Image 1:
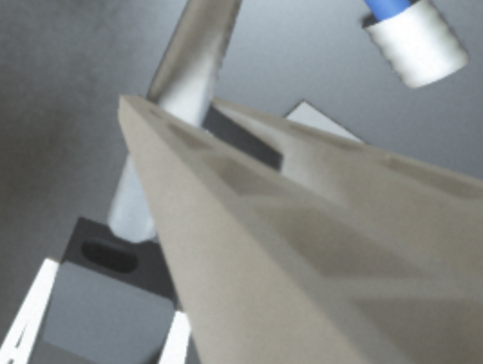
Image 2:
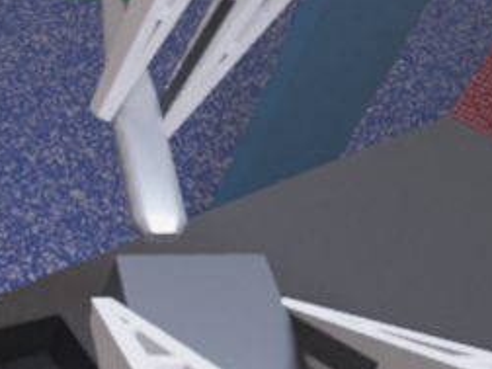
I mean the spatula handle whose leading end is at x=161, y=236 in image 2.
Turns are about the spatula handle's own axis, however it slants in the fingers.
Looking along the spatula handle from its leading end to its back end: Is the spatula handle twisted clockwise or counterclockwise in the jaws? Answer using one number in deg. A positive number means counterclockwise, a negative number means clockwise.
25

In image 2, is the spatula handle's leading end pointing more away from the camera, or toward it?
toward

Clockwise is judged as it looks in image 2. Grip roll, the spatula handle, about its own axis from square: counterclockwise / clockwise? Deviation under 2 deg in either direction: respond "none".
counterclockwise
